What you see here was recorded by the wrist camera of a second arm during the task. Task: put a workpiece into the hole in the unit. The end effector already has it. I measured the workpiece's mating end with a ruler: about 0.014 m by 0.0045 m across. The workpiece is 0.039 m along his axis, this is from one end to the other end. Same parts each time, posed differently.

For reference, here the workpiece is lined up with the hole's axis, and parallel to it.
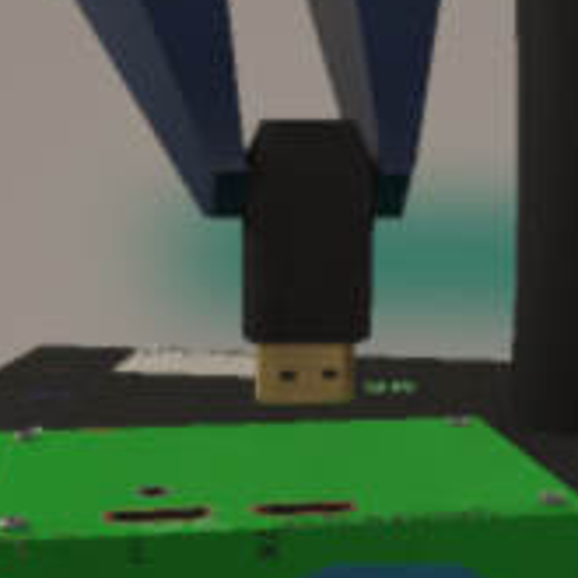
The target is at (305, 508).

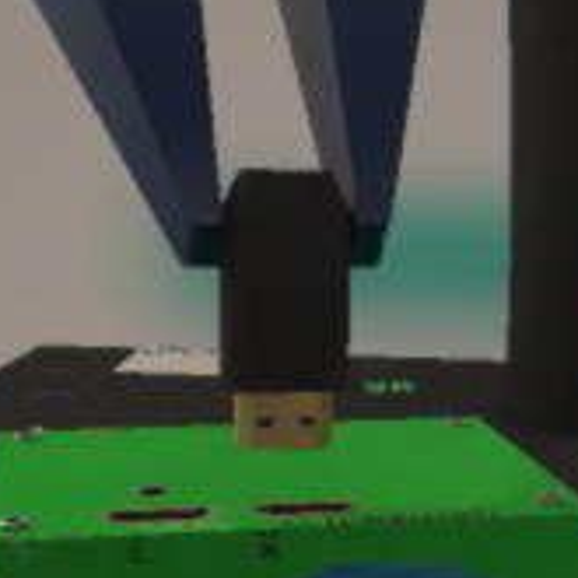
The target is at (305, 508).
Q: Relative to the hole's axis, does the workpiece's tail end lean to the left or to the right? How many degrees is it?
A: 0°
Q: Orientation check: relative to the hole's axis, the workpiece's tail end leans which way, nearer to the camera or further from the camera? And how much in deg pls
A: 0°
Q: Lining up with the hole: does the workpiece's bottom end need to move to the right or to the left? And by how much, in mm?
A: 3.2 mm right
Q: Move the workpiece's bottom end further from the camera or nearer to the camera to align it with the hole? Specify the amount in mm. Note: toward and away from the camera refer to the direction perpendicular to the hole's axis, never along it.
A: 0.5 mm further
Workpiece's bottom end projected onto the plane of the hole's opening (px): (283, 509)
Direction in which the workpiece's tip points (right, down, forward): [-0.02, 0.96, 0.27]

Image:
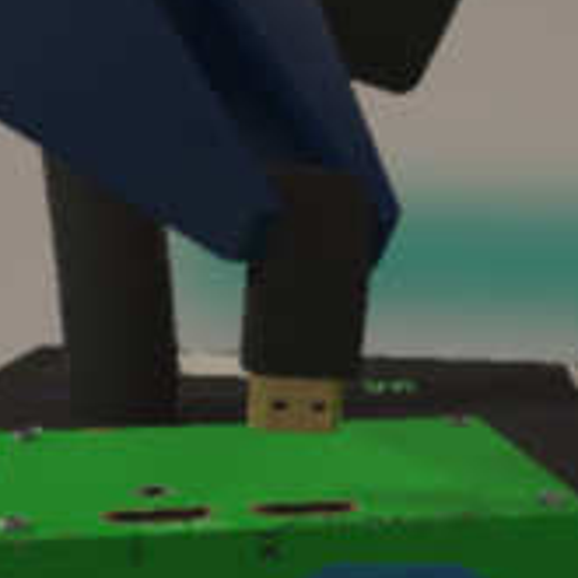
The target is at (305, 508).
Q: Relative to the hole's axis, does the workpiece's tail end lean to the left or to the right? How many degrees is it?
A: 4° right
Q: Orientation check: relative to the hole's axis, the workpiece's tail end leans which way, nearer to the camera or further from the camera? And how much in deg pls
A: 0°
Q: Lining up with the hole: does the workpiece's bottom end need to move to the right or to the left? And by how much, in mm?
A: 1.7 mm right
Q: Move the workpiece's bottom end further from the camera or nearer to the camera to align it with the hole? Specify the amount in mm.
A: 10.2 mm nearer
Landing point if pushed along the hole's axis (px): (294, 489)
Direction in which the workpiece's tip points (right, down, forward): [-0.10, 0.96, 0.26]

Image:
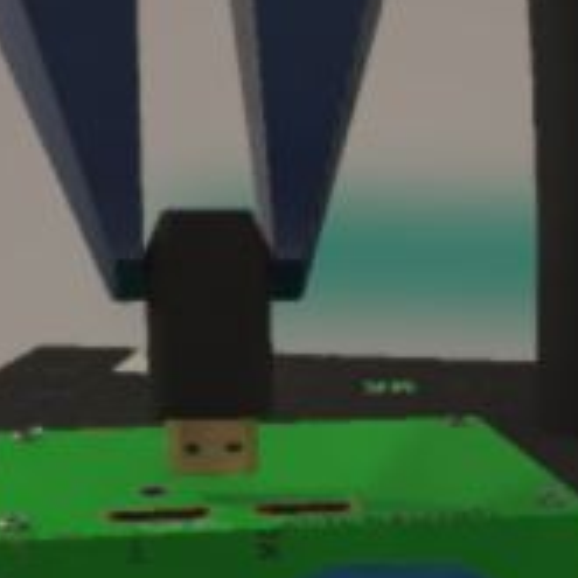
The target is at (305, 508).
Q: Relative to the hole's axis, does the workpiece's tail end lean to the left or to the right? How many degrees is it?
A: 1° left
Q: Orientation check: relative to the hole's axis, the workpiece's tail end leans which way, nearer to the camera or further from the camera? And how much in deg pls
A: 4° further
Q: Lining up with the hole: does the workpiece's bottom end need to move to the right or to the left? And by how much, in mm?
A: 13.9 mm right
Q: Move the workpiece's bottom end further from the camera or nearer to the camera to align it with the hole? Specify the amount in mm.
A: 6.9 mm nearer
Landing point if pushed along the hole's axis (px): (213, 495)
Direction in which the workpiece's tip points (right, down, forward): [0.00, 0.98, 0.21]
